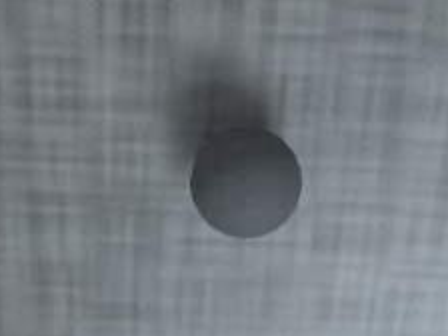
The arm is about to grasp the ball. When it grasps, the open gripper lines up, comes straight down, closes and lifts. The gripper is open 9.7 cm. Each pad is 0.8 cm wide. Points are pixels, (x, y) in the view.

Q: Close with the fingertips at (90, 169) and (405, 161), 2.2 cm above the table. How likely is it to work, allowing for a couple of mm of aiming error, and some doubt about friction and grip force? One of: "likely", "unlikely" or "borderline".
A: borderline
